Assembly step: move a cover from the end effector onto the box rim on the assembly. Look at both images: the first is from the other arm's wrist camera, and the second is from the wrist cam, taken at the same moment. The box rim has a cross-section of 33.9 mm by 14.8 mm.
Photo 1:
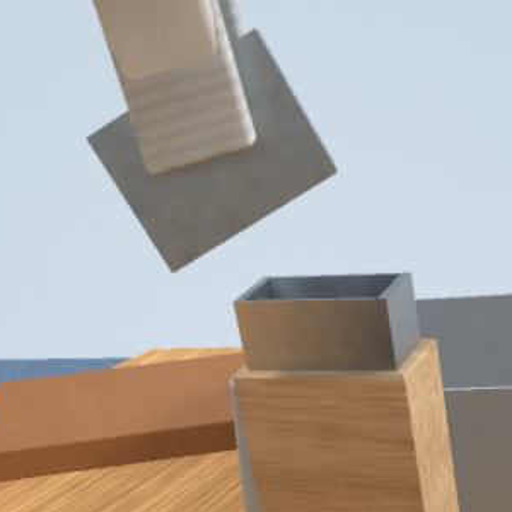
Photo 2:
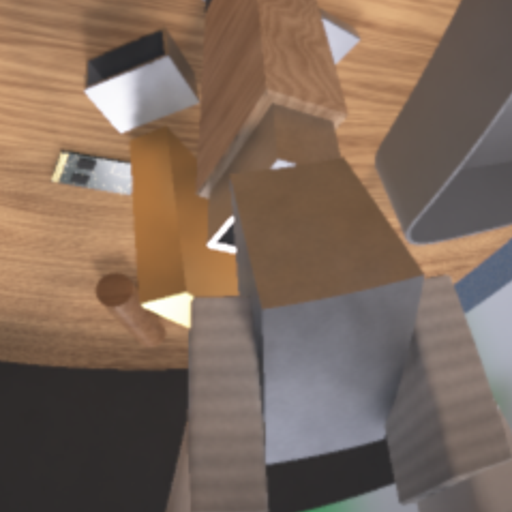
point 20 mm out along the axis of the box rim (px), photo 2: (276, 301)
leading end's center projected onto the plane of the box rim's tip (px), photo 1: (270, 293)
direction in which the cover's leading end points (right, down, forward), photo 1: [0.52, 0.81, 0.29]
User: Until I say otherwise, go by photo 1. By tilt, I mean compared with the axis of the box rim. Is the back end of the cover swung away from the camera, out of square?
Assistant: Yes
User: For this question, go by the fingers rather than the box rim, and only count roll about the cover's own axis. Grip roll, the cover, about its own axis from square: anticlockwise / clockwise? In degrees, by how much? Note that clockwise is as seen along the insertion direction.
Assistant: 5° anticlockwise
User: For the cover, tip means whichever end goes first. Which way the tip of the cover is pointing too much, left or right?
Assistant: It points too much to the right.
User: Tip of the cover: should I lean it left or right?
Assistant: Left.
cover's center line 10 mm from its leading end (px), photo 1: (229, 173)
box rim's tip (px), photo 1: (321, 287)
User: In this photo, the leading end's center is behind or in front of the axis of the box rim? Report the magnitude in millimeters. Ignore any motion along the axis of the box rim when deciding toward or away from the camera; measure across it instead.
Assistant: 2.3 mm behind
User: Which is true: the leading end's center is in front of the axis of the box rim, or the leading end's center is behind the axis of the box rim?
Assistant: behind
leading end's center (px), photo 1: (256, 217)
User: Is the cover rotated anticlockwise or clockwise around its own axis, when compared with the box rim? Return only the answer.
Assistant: anticlockwise
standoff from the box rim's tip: 16.0 mm
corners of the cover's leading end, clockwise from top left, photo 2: (229, 173), (343, 156), (334, 317), (241, 333)
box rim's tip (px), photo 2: (271, 215)
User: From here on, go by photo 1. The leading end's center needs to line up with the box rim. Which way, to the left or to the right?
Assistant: right
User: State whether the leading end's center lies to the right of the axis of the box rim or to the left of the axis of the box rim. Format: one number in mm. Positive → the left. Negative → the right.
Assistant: 10.4
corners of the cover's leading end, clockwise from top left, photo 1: (182, 258), (335, 164), (338, 172), (172, 274)
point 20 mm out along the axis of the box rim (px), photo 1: (304, 190)
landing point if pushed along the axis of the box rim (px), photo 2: (282, 185)
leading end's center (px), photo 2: (288, 256)
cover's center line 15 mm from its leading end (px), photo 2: (309, 315)
